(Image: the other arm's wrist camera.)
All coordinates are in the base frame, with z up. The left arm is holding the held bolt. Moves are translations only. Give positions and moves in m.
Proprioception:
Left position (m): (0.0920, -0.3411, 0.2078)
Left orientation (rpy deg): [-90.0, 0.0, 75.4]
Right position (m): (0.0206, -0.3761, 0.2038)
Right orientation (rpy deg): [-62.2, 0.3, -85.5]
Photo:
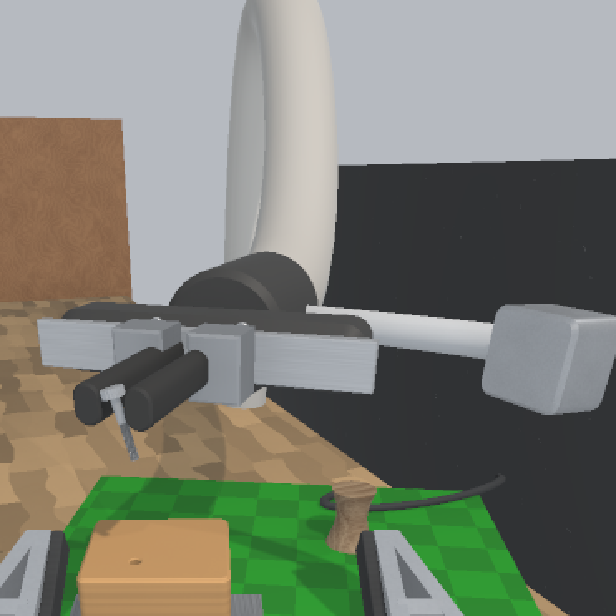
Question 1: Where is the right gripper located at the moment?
(0.0206, -0.3761, 0.2038)
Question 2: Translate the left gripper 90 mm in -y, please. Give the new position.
(0.0920, -0.4311, 0.2078)
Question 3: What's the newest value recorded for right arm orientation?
[-62.2, 0.3, -85.5]
